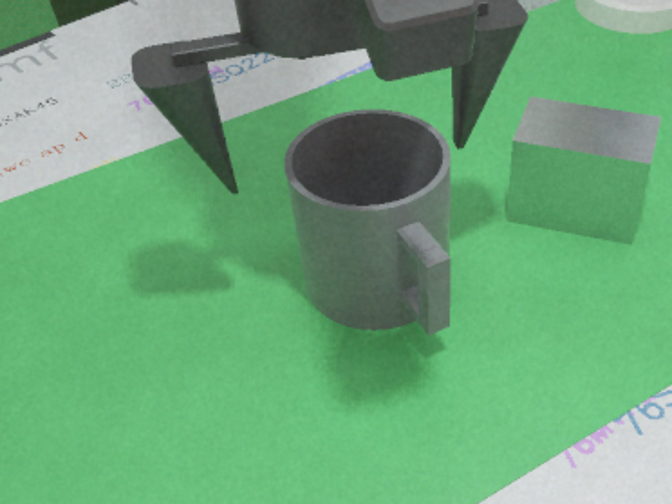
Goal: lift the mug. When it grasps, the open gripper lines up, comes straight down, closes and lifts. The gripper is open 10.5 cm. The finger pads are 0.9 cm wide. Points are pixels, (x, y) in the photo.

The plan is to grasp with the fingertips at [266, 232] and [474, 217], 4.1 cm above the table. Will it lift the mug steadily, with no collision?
Yes
